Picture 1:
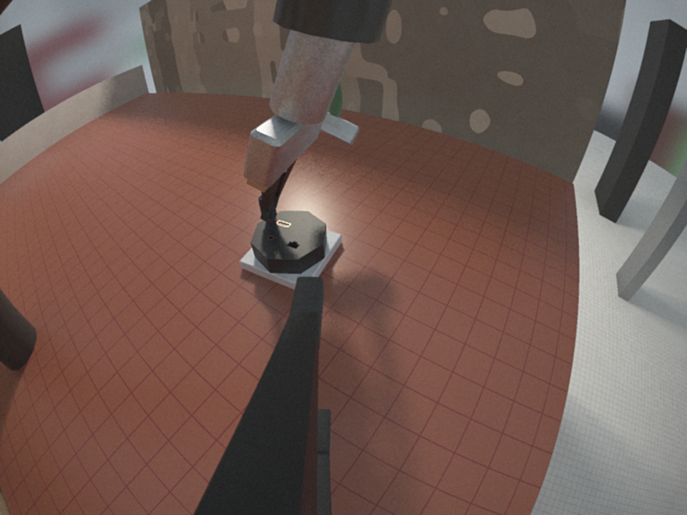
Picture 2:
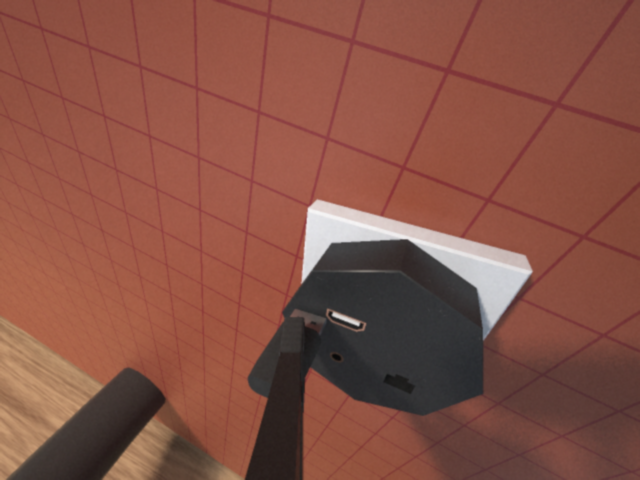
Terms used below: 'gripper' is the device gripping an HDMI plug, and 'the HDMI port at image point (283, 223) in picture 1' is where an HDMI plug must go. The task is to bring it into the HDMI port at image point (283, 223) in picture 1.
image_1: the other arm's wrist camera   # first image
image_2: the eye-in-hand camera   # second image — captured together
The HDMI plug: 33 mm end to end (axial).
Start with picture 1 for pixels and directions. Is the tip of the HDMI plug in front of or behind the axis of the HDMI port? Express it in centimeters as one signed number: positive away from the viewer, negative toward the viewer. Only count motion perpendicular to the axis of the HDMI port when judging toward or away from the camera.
0.63
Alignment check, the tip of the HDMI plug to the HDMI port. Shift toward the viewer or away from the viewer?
toward
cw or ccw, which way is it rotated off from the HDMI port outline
ccw
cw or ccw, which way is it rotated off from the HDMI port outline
ccw
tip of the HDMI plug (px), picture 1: (270, 222)
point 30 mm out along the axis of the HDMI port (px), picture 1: (279, 201)
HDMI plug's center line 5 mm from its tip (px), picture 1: (270, 218)
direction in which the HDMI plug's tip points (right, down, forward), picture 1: [0.01, 0.69, 0.72]
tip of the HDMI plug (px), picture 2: (310, 316)
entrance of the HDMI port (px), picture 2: (345, 321)
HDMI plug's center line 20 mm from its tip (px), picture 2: (288, 356)
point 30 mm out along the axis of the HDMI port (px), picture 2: (315, 391)
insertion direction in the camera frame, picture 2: [0.38, -0.48, 0.79]
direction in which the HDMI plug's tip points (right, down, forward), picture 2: [0.38, -0.48, 0.79]
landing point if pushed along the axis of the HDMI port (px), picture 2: (311, 315)
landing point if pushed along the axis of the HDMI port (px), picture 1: (270, 222)
